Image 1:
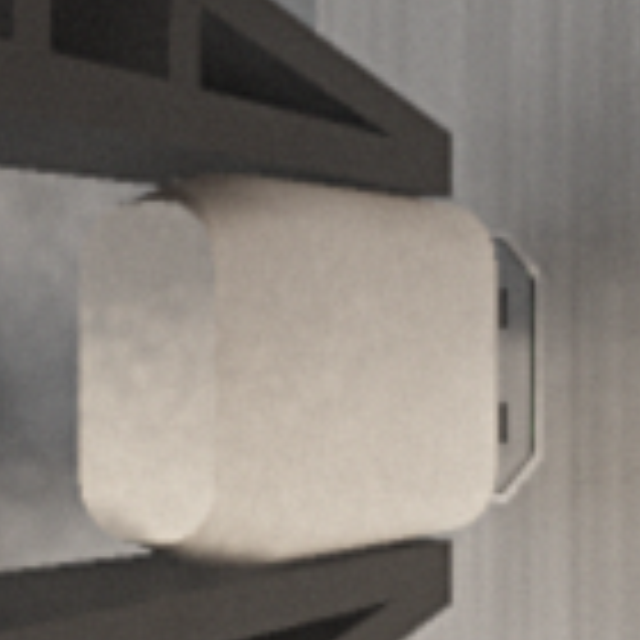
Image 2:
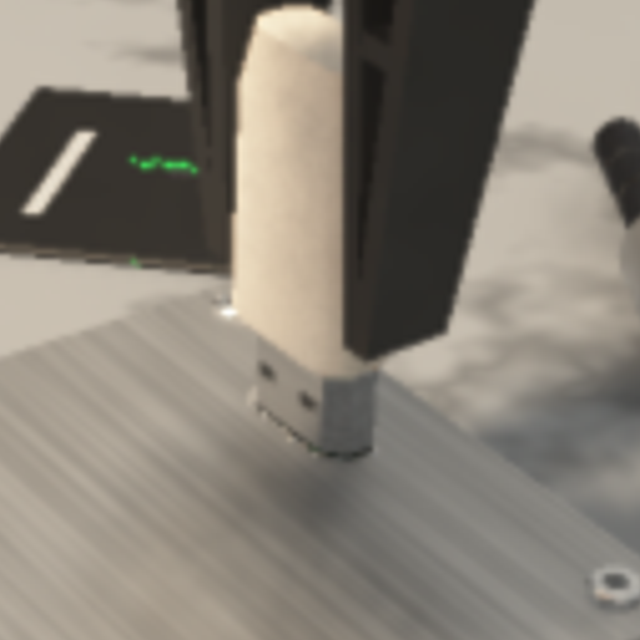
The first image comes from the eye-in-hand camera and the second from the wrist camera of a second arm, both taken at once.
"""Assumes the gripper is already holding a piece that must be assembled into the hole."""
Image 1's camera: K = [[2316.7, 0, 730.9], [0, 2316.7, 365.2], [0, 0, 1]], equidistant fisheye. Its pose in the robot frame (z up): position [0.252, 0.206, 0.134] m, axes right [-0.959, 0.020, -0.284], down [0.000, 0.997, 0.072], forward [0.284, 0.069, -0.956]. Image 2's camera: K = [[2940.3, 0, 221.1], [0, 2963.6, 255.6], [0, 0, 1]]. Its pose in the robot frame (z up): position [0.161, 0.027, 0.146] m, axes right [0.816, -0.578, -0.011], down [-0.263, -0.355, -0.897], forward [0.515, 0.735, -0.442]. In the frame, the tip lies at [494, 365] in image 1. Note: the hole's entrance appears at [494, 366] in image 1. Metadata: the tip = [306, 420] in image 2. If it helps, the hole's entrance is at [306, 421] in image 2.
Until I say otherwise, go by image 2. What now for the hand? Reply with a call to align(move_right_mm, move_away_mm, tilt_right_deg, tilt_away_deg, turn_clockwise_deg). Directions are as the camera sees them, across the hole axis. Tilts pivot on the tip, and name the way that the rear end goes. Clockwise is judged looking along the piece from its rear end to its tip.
align(0.0, 0.1, 0, 0, 0)
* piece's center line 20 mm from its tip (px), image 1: [336, 368]
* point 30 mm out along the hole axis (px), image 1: [237, 366]
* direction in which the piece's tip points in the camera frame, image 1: [0.28, -0.01, 0.96]
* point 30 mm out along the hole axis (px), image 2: [322, 126]
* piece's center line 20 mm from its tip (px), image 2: [315, 226]
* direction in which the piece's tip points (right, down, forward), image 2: [-0.03, 0.87, 0.49]
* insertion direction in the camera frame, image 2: [-0.03, 0.87, 0.49]
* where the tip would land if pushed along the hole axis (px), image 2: [305, 422]
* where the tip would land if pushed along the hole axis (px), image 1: [495, 365]
